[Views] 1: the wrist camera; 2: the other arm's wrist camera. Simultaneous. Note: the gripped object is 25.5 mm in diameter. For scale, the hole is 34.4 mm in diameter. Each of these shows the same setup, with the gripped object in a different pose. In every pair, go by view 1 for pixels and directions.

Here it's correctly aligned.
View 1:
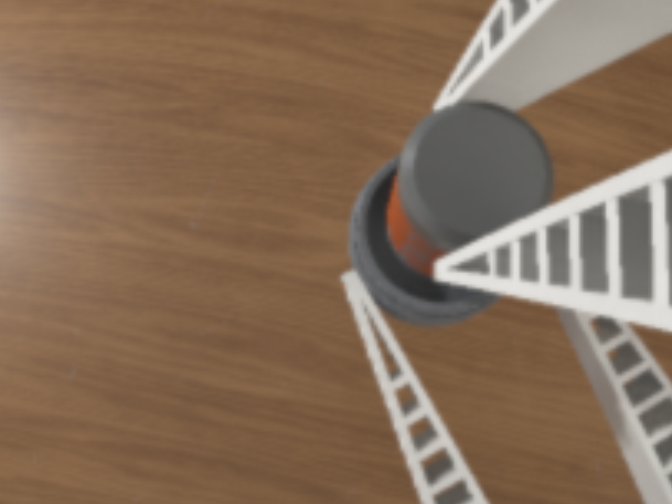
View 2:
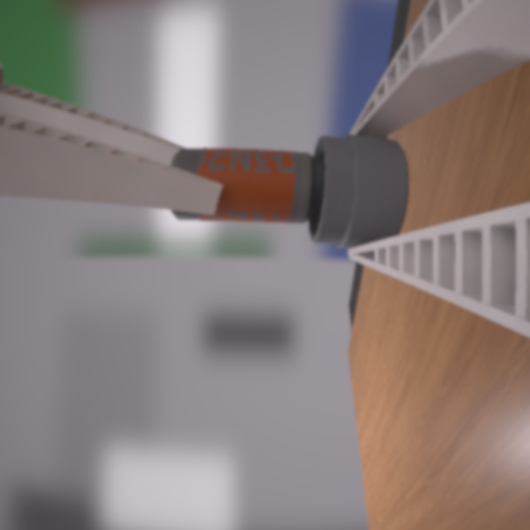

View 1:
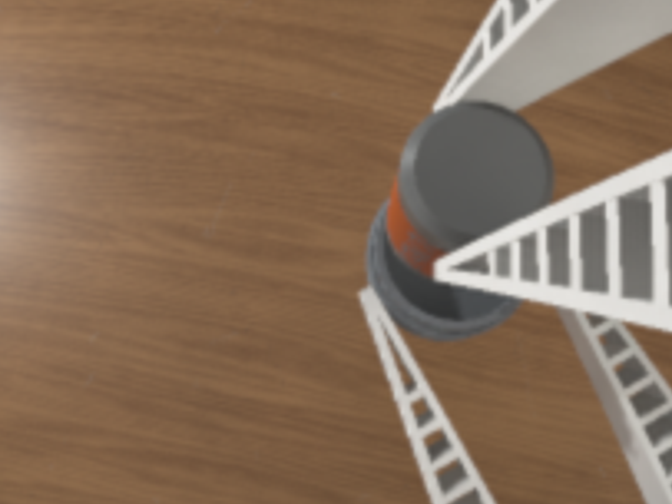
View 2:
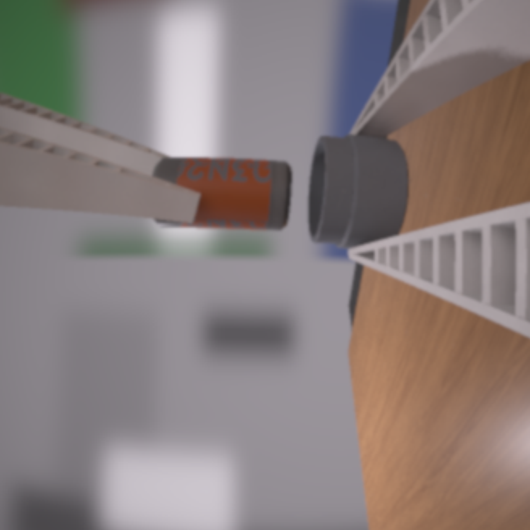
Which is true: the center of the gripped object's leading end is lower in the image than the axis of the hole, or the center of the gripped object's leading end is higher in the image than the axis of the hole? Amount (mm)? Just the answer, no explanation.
3 mm higher
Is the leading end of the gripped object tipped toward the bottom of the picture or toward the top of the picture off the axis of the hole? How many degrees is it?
0°
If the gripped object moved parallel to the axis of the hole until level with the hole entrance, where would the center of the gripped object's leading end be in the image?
[439, 232]
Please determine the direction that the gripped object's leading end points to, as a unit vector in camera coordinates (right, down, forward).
[-0.09, -0.08, 0.99]

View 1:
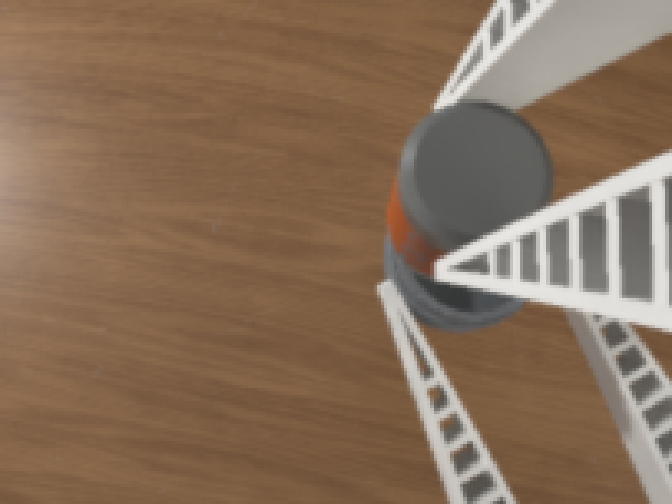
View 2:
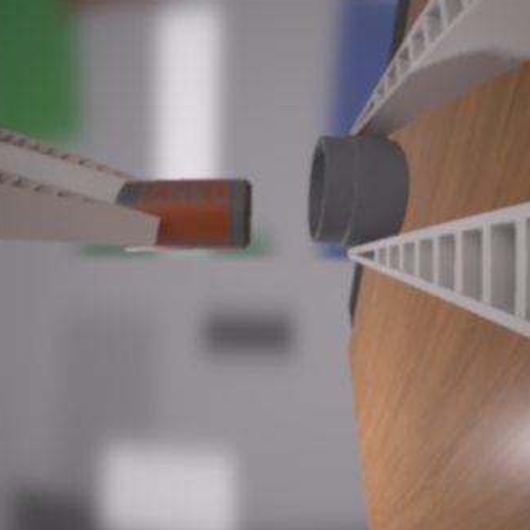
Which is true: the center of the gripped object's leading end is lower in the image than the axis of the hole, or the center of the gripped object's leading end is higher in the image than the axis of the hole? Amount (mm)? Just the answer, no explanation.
0 mm
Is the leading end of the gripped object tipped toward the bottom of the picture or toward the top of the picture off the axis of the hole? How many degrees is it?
0°
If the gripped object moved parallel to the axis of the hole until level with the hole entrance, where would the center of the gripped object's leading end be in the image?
[431, 241]
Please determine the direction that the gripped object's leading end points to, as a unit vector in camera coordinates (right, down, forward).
[-0.09, -0.08, 0.99]
